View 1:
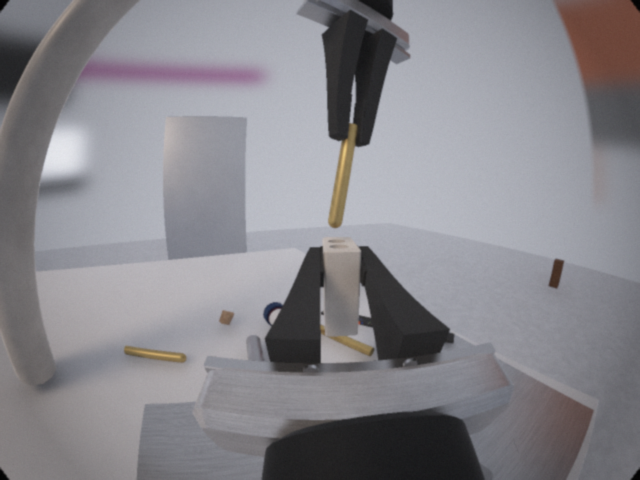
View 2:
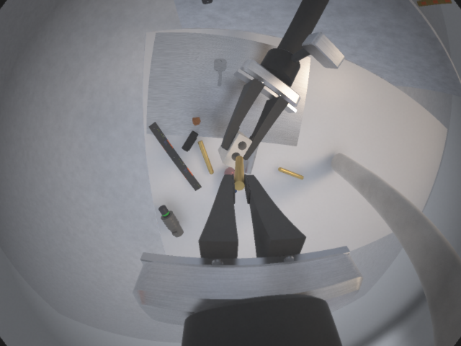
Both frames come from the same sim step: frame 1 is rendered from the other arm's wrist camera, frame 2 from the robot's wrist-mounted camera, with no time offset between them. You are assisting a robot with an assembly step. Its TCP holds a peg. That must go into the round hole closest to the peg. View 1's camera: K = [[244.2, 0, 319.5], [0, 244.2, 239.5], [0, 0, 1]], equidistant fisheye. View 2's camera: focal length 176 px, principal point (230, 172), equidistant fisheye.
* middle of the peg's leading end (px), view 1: (333, 228)
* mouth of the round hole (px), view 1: (336, 241)
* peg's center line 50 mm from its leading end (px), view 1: (345, 161)
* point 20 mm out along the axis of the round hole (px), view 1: (336, 214)
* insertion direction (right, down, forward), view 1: [0.02, 0.98, 0.19]
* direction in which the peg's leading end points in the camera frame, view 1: [-0.17, 0.98, 0.07]
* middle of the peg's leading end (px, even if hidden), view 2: (239, 158)
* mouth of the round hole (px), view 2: (235, 156)
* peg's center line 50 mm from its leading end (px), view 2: (239, 173)
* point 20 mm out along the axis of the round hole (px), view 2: (238, 161)
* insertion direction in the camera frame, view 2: [-0.17, -0.41, 0.90]
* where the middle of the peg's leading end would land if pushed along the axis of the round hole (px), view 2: (237, 155)
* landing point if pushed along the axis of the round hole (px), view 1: (334, 241)

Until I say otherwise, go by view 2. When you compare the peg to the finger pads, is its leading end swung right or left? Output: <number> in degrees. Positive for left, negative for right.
-4.0

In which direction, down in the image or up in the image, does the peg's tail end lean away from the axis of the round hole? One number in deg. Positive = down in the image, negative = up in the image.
0.2

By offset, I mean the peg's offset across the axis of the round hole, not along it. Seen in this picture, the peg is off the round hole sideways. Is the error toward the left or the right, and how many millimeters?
Toward the right, 2.9 mm
